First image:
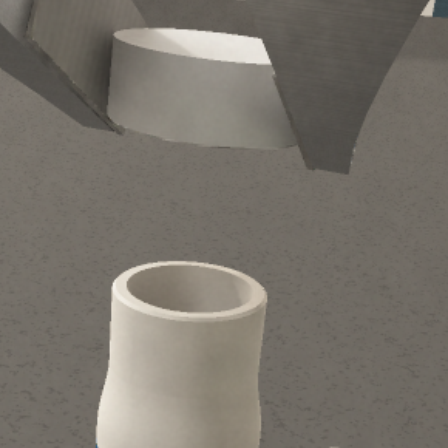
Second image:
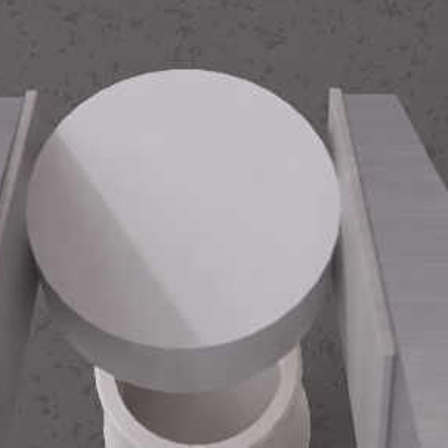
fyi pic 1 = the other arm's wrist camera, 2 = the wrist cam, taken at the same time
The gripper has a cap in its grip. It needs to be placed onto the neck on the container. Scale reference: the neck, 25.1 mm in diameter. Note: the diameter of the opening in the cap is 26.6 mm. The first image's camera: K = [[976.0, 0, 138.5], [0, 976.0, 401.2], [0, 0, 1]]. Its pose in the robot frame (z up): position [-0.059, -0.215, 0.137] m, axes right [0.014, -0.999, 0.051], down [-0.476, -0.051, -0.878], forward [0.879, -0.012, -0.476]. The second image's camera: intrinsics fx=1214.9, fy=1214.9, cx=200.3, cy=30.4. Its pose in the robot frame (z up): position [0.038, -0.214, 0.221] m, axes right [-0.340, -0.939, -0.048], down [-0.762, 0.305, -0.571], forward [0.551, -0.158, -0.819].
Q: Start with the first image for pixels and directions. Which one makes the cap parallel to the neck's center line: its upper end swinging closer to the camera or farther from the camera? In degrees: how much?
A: 1° closer
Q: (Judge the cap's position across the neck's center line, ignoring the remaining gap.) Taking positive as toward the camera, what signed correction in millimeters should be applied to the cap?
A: +2.2 mm
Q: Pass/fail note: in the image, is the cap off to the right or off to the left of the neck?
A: Off to the right
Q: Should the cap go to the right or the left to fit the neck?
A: It should go to the left.
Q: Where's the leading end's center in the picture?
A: (207, 124)
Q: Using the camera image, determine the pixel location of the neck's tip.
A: (189, 287)
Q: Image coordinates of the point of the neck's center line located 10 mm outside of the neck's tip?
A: (194, 227)
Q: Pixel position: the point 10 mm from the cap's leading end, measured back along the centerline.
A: (216, 55)
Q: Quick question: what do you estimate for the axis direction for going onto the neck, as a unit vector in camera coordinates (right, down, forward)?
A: [-0.05, 0.88, 0.48]
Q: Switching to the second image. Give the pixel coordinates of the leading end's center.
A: (185, 251)
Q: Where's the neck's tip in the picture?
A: (197, 358)
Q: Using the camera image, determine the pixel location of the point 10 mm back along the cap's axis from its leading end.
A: (183, 205)
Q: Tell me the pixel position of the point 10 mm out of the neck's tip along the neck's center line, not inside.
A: (193, 328)
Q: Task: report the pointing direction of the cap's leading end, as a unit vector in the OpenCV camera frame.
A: [0.01, 0.60, 0.80]
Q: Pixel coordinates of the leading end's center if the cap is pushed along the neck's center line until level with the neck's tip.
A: (197, 340)
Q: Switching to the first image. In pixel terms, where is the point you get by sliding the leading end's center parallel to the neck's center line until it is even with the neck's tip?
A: (194, 282)
